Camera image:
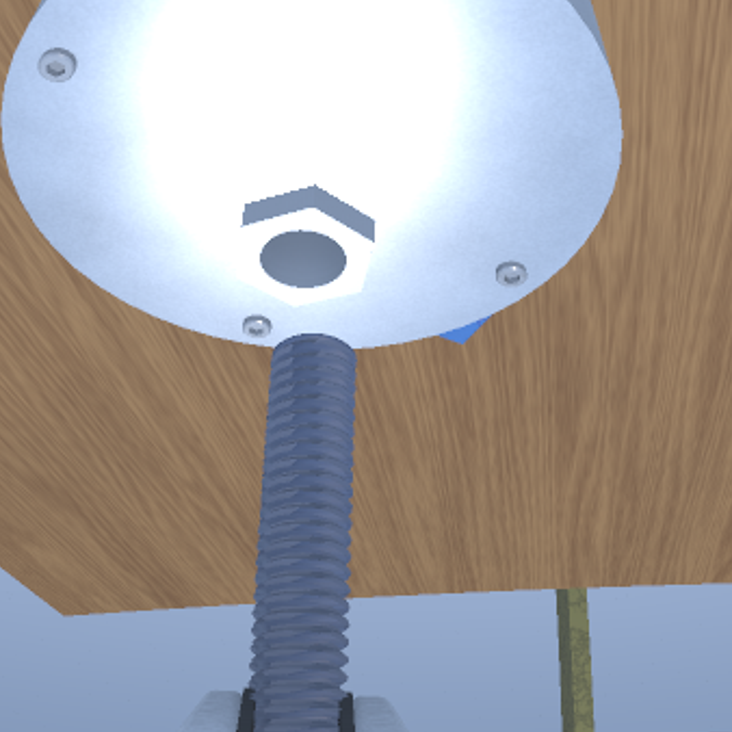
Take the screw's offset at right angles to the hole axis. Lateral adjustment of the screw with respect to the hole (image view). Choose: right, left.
Left

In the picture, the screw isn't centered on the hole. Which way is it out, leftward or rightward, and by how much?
Rightward, 3 mm

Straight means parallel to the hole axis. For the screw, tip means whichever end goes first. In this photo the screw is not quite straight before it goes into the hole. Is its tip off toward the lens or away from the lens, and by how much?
Toward the lens, 3°

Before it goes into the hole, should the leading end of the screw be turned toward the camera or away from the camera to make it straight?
away

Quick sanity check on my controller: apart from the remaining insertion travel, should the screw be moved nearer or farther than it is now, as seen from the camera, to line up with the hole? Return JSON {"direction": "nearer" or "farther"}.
{"direction": "nearer"}
